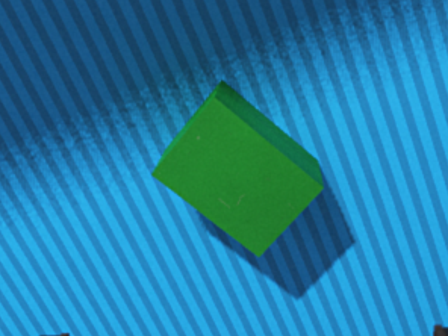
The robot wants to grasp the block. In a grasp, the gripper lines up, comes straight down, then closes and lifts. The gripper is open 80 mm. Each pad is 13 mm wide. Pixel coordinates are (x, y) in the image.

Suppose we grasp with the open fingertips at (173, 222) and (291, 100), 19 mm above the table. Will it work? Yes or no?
Yes
